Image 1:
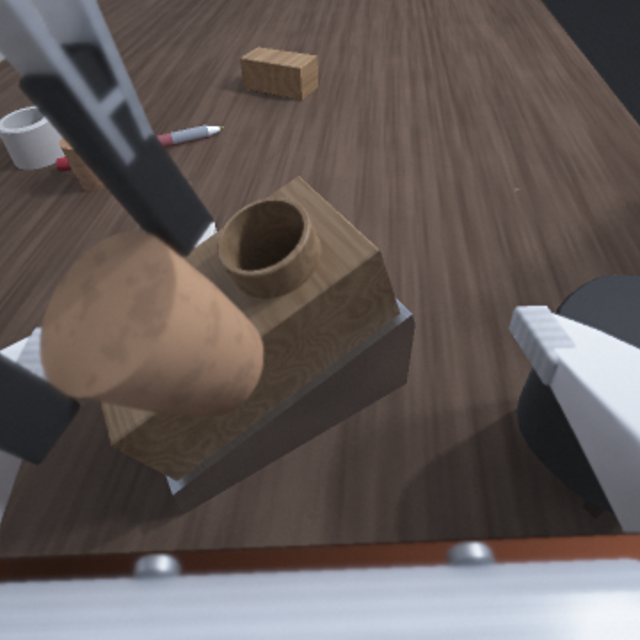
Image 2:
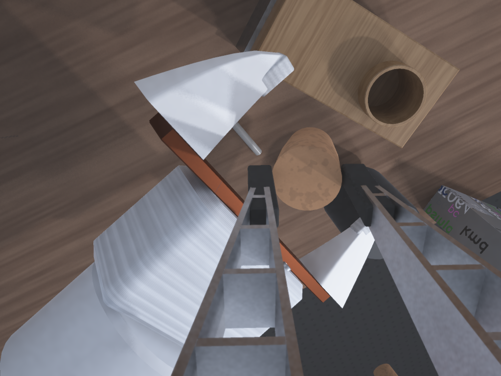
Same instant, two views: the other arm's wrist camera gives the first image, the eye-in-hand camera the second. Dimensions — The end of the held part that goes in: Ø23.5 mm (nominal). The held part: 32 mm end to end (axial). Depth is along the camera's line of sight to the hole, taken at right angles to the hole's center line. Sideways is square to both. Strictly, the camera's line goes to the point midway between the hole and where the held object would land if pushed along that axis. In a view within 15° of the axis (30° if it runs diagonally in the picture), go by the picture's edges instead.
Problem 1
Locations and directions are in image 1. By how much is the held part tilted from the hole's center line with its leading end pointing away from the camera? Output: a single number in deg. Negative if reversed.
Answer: +5
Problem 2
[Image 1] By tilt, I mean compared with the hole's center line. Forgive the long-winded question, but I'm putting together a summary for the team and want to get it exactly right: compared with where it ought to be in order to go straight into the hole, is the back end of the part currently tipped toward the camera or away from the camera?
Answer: Toward
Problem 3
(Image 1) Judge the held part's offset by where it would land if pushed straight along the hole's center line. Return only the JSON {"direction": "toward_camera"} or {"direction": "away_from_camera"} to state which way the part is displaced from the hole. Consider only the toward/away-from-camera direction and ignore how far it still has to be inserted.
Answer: {"direction": "toward_camera"}
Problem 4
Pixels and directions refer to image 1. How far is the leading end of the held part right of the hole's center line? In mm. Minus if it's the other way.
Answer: -25
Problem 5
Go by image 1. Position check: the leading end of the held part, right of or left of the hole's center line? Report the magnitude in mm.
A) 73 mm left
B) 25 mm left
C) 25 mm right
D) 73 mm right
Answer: B
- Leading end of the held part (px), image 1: (218, 362)
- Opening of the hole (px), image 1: (261, 233)
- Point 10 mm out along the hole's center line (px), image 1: (247, 210)
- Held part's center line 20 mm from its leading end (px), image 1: (154, 331)
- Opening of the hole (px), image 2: (395, 97)
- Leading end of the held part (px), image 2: (310, 149)
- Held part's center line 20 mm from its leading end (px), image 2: (307, 167)
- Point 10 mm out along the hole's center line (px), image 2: (403, 102)
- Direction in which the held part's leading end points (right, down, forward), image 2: [0.17, -0.41, 0.90]
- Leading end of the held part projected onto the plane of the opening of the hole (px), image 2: (305, 139)
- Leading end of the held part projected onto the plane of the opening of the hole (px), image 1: (244, 388)
